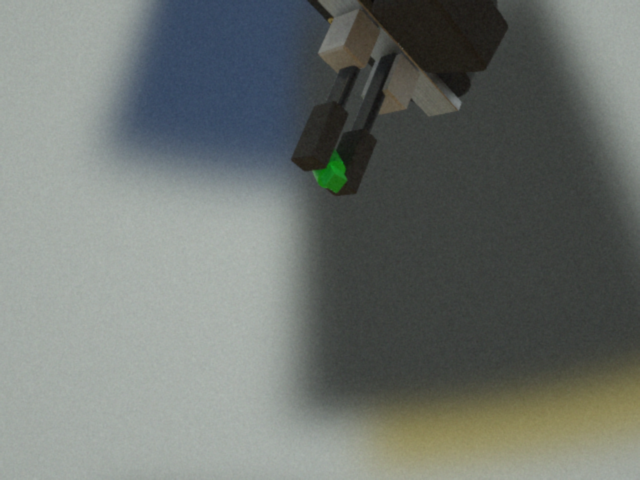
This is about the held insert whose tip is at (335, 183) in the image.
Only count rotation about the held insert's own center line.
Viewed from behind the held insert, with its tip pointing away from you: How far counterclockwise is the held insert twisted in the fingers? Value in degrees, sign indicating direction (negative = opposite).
-9
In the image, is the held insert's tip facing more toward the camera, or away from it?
Toward
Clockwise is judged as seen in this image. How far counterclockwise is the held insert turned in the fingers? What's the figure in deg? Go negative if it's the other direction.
9
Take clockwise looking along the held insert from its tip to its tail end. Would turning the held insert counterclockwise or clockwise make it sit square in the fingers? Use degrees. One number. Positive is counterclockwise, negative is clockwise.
-9
